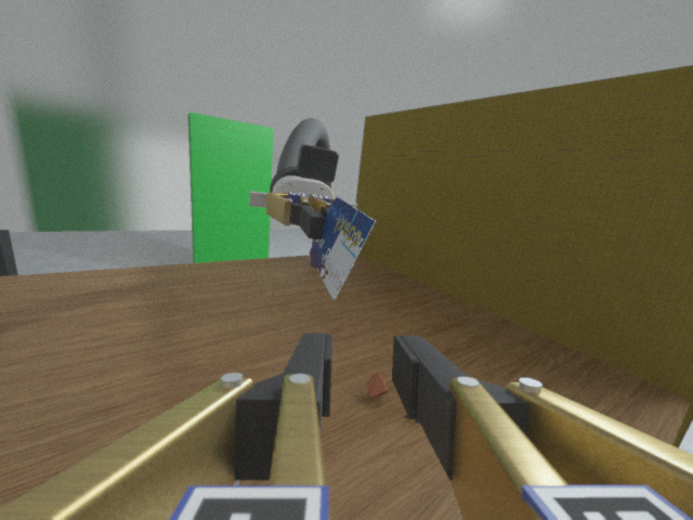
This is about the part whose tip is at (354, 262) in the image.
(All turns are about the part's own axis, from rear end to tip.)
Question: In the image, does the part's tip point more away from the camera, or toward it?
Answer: Toward
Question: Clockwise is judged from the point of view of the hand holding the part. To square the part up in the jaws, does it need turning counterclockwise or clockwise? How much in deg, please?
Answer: 18.3 degrees clockwise
